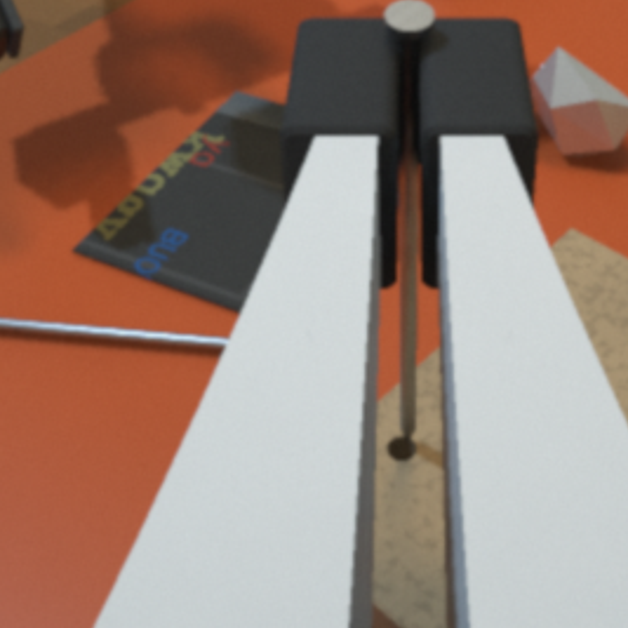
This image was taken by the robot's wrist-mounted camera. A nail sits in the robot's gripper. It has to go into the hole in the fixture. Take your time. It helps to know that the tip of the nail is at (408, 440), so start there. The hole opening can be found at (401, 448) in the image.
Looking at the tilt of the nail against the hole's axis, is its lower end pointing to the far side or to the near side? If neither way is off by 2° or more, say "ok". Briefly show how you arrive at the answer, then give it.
If it were straight, the nail would be seen about 38° from end-on
It's seen about 29° from end-on
Its tail end leans 38 - 29 = 9° to the near side, so its lower end points to the far side
=> Far side
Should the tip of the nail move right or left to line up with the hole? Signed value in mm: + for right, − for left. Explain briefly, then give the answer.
Lower end at (408, 440), hole at (401, 448)
Gap along the axis ≈ 0.2 mm
Pushed straight in, it lands at (408, 441)
Its miss has a component of 6.3 px right
Scale that way ≈ 7.56 px/mm
Offset = 6.3 / 7.56 = 0.8 mm
=> -0.8
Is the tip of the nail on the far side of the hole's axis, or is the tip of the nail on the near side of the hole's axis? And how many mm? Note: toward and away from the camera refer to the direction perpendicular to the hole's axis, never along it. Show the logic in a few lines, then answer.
Lower end at (408, 440), hole at (401, 448)
Gap along the axis ≈ 0.2 mm
Pushed straight in, it lands at (408, 441)
Its miss has a component of 6.9 px to the far side
Scale that way ≈ 6.42 px/mm
Offset = 6.9 / 6.42 = 1.1 mm
=> 1.1 mm to the far side
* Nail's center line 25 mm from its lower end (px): (408, 329)
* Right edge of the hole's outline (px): (416, 448)
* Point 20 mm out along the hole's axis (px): (401, 342)
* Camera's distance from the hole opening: 15.5 cm
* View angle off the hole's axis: 37°
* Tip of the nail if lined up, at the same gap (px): (401, 447)
